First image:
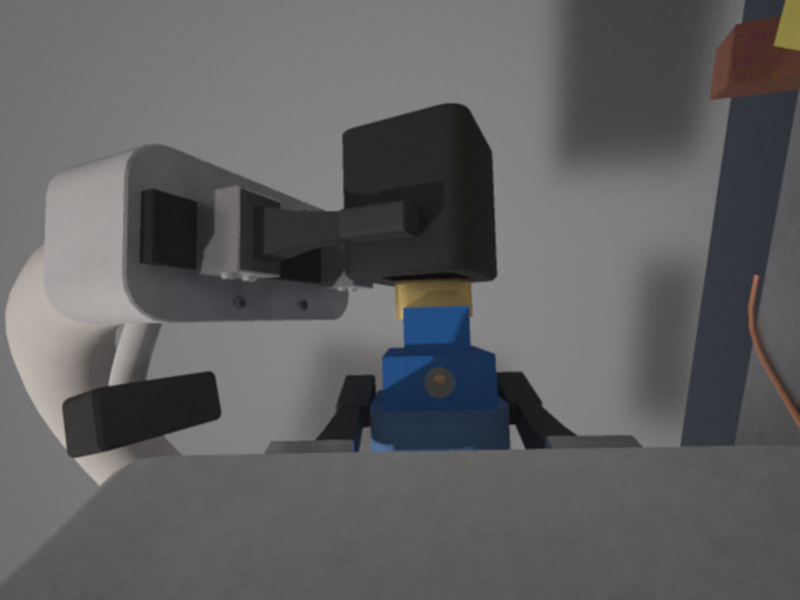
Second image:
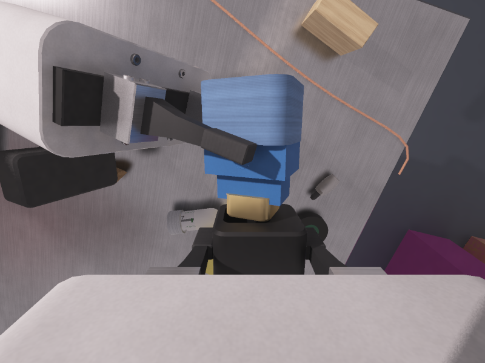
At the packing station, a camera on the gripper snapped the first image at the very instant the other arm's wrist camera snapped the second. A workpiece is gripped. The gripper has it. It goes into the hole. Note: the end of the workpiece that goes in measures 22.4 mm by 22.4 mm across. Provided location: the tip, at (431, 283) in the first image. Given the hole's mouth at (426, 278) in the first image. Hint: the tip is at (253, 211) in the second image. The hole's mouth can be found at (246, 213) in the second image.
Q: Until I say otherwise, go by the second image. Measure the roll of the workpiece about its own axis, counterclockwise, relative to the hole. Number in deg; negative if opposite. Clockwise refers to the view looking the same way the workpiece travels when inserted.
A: -23
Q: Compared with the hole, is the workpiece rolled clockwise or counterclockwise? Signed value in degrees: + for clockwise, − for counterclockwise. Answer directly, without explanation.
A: 23
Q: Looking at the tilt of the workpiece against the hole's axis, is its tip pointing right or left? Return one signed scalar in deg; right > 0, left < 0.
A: 0
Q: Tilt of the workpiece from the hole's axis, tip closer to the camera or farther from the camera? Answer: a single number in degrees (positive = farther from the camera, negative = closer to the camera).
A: 0
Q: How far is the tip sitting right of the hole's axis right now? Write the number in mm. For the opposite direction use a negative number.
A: 3.6
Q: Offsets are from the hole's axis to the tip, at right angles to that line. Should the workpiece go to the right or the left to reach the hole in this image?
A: The left
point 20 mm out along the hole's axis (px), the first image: (428, 344)
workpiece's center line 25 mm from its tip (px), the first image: (434, 363)
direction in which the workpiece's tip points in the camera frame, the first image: [-0.03, -1.00, 0.06]
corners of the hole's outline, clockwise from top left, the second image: (225, 206), (266, 206), (271, 223), (222, 223)
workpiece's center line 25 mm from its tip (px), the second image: (254, 162)
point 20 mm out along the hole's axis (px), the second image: (246, 175)
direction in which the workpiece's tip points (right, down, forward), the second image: [0.00, 0.97, 0.23]
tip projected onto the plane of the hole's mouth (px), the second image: (253, 213)
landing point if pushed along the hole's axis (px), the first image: (431, 279)
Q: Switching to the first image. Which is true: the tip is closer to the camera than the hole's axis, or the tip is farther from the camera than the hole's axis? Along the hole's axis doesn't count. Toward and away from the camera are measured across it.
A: farther
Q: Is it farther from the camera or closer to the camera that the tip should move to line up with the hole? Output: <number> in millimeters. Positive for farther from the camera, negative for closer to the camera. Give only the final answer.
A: -3.4
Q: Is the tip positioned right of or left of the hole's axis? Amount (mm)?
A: 1.4 mm right
